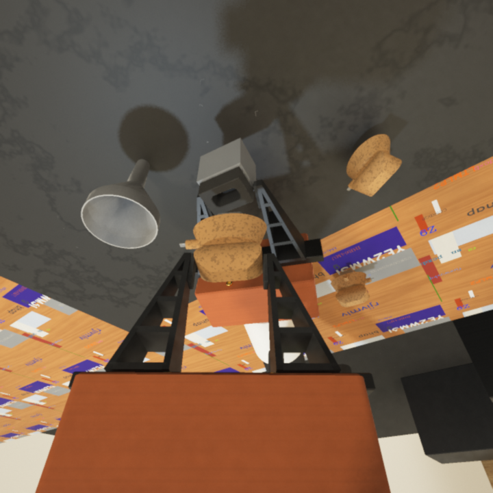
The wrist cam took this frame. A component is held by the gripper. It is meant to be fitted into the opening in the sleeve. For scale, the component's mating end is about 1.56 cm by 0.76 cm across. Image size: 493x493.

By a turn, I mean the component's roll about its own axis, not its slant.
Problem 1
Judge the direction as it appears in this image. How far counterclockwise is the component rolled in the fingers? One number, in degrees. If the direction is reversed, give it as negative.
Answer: 6
